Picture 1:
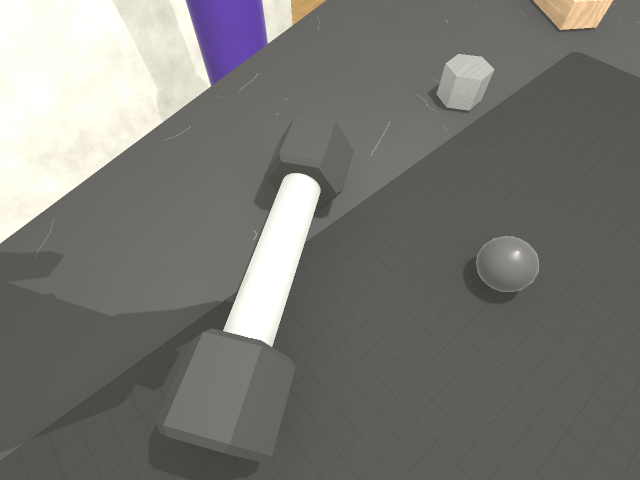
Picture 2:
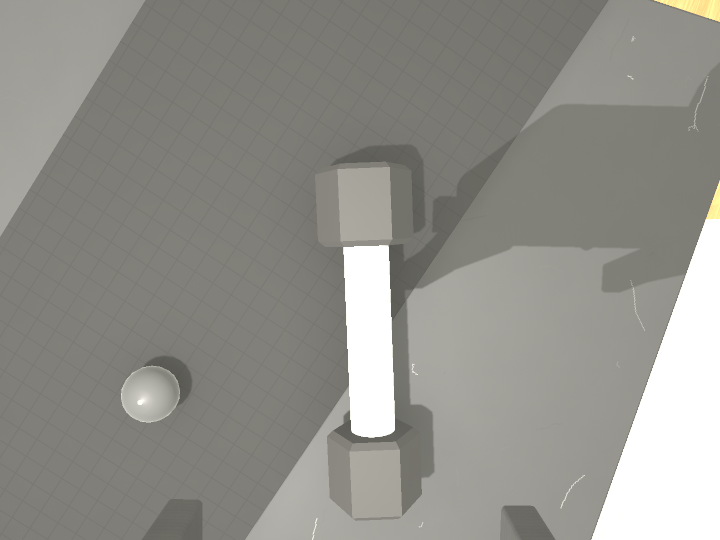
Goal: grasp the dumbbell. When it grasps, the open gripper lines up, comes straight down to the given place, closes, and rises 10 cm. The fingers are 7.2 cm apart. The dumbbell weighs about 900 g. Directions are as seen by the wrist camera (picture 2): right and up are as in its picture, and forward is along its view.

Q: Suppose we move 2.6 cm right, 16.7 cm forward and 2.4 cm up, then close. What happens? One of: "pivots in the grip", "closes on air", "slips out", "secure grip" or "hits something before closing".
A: secure grip
